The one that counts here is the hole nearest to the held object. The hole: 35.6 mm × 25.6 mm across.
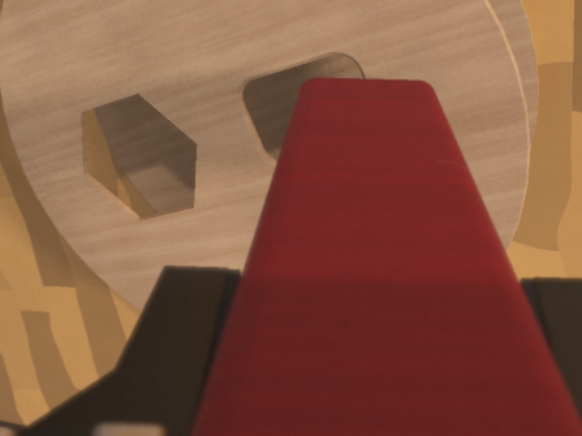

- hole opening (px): [307, 113]
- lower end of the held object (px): [366, 124]
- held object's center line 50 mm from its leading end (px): [370, 206]
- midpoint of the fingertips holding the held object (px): [376, 317]
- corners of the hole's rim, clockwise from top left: [232, 86], [350, 50], [385, 141], [269, 169]
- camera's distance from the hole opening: 19.0 cm
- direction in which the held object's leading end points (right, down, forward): [0.02, -0.32, 0.95]
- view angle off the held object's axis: 16°
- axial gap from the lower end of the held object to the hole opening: 0.014 m
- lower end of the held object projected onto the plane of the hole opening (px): [380, 104]
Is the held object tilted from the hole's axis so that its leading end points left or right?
left
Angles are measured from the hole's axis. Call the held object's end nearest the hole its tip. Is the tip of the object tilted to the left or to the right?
The tip is tilted to the left.
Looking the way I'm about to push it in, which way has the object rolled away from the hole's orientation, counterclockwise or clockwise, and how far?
Clockwise, 22°.
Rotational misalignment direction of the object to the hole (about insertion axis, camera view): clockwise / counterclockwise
clockwise
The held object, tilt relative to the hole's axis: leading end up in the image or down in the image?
down
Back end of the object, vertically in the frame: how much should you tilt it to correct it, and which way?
7°, down
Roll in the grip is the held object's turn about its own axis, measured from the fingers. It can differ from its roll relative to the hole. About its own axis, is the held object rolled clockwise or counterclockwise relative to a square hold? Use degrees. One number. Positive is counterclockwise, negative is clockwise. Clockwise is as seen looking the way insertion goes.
0
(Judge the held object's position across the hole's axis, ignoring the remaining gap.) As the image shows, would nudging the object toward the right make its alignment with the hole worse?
Yes
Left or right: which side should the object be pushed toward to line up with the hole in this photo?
left
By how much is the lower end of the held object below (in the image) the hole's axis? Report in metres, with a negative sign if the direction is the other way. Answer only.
-0.005
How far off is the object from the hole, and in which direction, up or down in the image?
5 mm up
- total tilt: 17°
